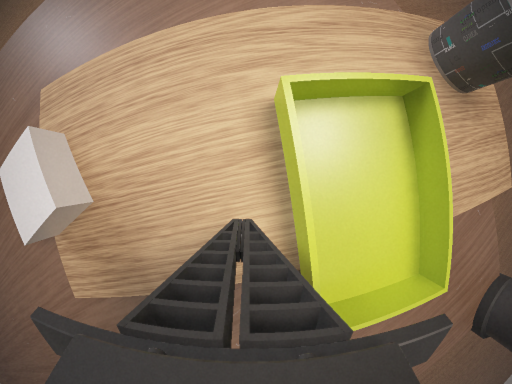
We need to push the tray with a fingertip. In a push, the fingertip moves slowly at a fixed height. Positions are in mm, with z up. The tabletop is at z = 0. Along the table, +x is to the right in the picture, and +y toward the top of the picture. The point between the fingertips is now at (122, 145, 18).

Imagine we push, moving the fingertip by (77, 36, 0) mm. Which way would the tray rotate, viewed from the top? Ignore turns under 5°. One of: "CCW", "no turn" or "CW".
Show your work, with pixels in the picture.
The push goes from (242, 223) to (363, 164).
In the picture, it goes mostly right.
The center of mass is at (373, 200). Projected to the push's height, it's at (377, 201).
The push's line passes above the center of mass.
Pushing right, above the center of mass, turns it clockwise.
Answer: CW
